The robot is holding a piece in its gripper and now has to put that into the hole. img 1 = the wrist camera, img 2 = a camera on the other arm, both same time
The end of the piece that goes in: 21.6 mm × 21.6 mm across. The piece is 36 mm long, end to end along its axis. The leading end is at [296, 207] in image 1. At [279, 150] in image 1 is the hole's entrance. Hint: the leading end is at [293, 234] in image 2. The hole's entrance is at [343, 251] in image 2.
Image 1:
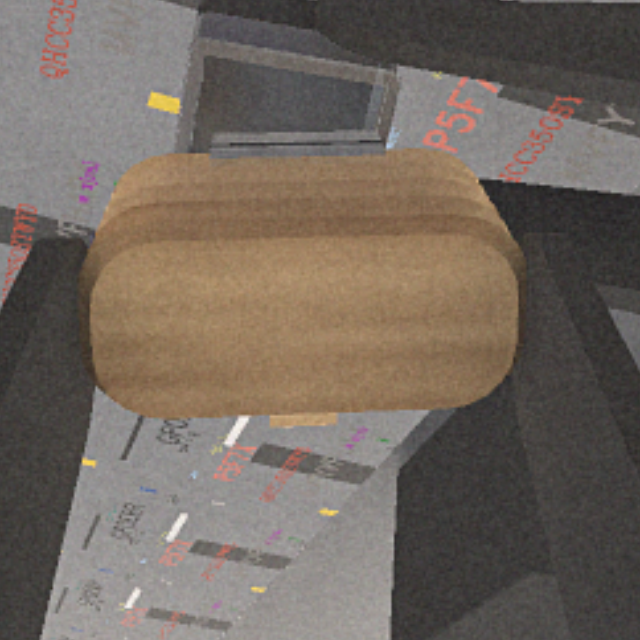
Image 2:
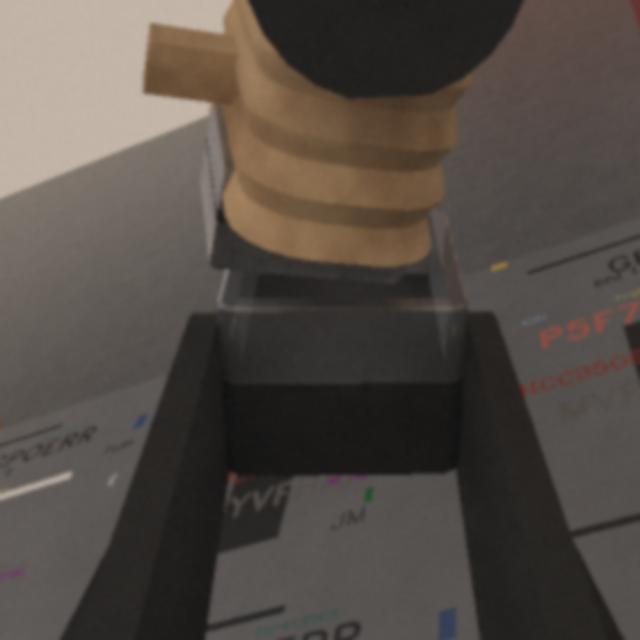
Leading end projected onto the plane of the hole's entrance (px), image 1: [296, 192]
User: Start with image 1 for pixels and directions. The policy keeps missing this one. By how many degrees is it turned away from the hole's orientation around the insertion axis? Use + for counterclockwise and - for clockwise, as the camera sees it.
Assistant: 10.9°
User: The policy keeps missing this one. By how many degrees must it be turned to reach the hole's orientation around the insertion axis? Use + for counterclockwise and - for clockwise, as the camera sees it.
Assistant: -10.9°
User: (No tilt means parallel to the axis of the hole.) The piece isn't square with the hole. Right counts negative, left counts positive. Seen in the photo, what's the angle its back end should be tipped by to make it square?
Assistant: 1.8°
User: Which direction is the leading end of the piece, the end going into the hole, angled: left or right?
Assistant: left
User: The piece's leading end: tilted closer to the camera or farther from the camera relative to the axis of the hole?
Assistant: Farther
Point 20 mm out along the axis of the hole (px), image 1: [276, 229]
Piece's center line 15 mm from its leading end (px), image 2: [316, 118]
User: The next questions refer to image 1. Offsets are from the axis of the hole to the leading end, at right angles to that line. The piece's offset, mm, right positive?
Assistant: 2.5 mm
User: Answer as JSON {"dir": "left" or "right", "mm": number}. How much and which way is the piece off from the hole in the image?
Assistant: {"dir": "right", "mm": 2.5}
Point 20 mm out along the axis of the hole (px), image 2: [344, 98]
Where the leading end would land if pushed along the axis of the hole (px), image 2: [294, 264]
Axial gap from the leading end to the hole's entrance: 4.0 mm
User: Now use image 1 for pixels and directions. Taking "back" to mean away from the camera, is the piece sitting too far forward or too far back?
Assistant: too far back
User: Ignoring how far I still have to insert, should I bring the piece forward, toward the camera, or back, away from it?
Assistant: I should bring it forward.
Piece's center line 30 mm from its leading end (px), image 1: [304, 302]
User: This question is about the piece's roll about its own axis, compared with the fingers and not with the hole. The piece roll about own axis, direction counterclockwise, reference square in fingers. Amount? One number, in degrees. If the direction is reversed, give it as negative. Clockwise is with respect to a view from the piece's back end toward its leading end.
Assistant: 0.2
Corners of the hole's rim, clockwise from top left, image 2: [256, 213], [430, 213], [448, 297], [237, 298]
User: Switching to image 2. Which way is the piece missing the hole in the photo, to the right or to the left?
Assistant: It's missing it to the left.
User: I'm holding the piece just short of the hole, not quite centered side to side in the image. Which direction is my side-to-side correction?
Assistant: Rightward.
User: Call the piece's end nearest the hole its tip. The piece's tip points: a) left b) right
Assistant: a
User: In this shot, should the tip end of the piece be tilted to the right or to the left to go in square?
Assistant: It should be tilted to the right.
